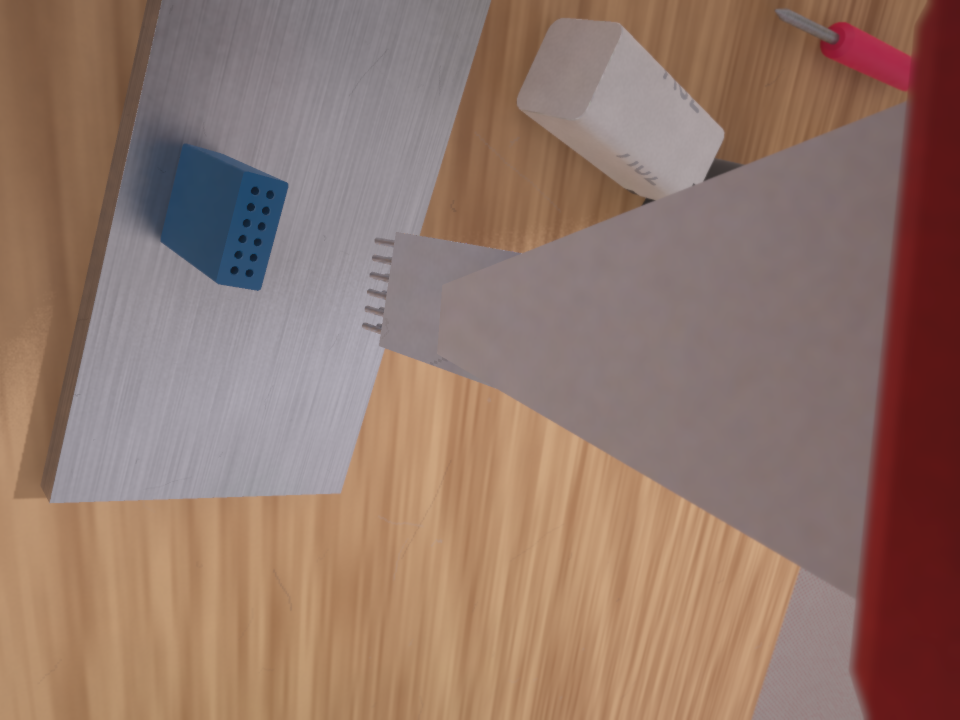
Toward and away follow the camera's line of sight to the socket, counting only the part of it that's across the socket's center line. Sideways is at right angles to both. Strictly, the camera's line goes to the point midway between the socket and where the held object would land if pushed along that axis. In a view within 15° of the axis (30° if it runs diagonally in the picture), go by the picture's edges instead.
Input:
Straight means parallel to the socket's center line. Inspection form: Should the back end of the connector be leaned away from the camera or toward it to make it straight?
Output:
The back end should be leaned 3° away from the camera.
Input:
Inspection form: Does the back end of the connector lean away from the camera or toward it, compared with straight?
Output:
The back end leans 3° toward the camera.
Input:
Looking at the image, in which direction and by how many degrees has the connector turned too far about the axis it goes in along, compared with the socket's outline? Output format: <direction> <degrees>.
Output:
counterclockwise 4
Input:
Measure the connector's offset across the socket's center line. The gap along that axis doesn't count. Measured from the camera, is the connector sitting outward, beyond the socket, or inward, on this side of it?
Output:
Outward
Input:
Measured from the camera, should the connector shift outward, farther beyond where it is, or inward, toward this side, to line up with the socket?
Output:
Inward
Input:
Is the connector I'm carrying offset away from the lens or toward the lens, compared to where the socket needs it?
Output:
It's offset away from the lens.
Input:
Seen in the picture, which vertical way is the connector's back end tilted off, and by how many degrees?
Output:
Up, 8°
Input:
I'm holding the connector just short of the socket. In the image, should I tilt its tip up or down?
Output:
Up
